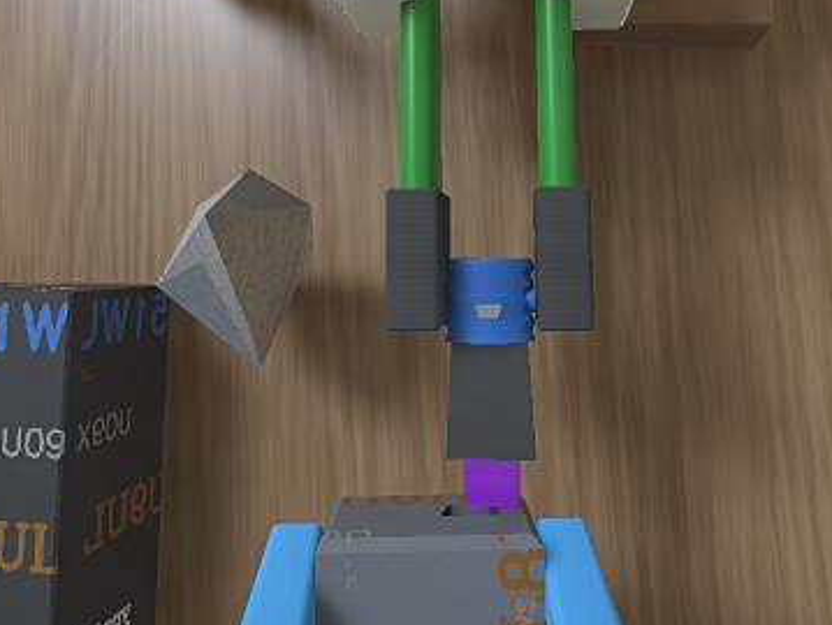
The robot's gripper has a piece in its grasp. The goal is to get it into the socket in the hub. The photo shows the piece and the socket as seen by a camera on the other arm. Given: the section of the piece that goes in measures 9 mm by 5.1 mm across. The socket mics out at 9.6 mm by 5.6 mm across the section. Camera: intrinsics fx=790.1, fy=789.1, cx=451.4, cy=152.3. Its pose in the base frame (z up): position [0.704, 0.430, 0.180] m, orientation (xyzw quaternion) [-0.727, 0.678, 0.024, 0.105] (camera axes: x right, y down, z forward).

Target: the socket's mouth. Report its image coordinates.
(470, 509)

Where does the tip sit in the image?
(492, 501)

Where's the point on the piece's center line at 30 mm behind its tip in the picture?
(489, 311)

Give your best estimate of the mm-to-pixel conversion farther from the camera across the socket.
2.1

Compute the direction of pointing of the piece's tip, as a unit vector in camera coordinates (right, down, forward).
[0.01, 0.99, -0.12]

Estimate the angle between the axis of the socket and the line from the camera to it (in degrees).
73°

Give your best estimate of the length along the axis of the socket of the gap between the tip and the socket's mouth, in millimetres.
1.1 mm

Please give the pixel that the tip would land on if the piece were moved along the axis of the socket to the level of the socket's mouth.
(492, 509)

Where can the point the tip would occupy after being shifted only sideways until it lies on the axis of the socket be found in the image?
(470, 502)

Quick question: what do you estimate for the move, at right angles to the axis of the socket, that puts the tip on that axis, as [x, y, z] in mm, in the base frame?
[-0.3, 3.4, 0.8]

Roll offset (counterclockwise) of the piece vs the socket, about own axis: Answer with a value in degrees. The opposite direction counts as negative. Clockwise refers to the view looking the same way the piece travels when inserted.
-7

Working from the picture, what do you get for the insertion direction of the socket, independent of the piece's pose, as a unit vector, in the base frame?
[-1.00, -0.09, 0.00]

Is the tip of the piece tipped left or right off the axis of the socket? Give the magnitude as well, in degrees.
0°

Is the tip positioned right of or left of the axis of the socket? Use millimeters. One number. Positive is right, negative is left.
3.5

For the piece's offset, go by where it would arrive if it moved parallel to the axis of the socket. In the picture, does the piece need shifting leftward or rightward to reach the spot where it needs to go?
It needs shifting leftward.

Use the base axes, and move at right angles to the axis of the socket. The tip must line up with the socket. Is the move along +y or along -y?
+y
